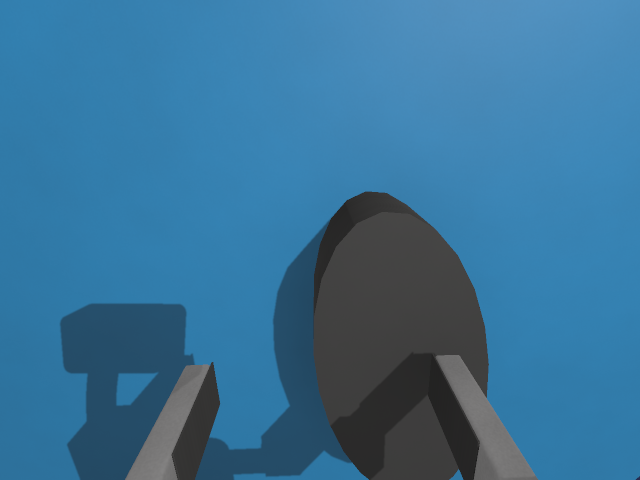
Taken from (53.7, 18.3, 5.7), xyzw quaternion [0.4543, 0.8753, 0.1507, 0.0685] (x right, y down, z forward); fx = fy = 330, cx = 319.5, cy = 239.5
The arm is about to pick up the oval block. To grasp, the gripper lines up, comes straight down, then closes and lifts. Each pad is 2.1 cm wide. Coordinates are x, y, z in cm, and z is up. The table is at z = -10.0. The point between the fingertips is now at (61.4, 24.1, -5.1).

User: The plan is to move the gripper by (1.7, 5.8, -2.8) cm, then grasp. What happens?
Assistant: It's held firmly, and lifts cleanly.

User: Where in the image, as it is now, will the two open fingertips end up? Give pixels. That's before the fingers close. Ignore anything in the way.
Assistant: (312, 415) and (473, 408)

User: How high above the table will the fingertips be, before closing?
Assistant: 2.1 cm
